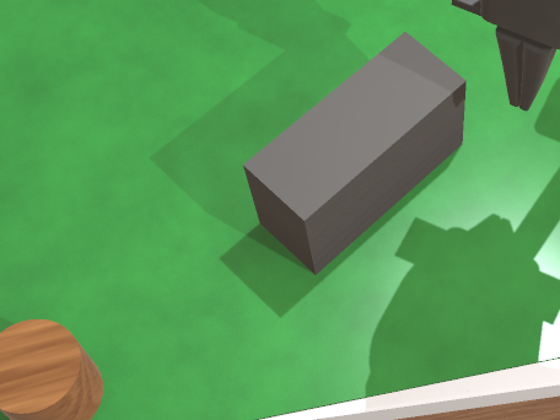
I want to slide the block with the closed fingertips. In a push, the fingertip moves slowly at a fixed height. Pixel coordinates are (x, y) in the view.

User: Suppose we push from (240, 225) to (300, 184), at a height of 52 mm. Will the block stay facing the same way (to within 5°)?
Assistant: Yes.

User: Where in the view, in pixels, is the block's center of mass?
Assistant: (360, 153)

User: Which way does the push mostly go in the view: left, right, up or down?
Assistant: right
